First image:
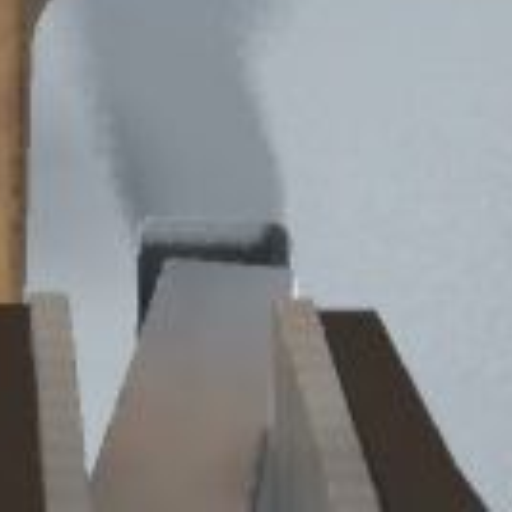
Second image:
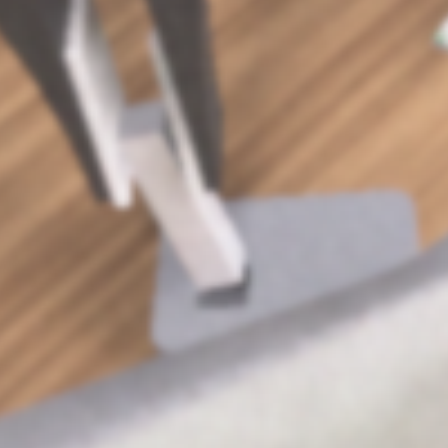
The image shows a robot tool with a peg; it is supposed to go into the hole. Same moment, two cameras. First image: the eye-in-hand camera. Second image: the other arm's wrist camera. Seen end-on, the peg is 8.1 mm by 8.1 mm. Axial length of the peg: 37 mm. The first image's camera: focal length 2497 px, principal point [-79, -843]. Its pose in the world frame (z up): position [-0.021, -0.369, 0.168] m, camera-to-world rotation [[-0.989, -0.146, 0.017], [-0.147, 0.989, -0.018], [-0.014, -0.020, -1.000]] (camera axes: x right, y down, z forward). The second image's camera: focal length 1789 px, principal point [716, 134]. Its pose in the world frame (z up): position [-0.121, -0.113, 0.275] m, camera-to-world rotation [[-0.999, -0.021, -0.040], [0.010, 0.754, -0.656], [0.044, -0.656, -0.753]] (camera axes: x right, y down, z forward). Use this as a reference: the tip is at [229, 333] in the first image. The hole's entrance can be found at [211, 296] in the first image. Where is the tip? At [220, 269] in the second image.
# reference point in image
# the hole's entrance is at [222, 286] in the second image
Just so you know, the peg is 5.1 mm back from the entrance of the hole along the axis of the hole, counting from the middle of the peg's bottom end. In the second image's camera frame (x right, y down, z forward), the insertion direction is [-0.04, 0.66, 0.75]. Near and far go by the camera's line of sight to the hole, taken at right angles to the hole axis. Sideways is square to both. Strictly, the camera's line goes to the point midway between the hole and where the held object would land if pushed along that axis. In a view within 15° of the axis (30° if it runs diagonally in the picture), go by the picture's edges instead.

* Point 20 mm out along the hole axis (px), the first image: [249, 457]
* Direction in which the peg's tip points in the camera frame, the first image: [0.20, 0.12, 0.97]
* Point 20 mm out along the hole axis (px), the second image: [203, 217]
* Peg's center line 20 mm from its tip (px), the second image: [179, 193]
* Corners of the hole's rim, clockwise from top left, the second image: [197, 267], [249, 264], [247, 305], [194, 309]
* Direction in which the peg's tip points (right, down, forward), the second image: [0.16, 0.70, 0.70]
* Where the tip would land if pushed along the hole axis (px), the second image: [225, 286]
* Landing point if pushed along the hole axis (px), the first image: [220, 296]
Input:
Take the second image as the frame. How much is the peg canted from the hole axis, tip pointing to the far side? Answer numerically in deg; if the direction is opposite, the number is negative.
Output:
-8
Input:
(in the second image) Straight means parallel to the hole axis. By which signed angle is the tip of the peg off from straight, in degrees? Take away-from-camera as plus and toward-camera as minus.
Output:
-8°
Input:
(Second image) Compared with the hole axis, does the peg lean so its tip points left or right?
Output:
Right
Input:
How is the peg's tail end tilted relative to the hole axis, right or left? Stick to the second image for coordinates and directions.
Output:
Left
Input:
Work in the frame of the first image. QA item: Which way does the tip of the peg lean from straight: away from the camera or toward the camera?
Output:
The tip leans 8° away from the camera.
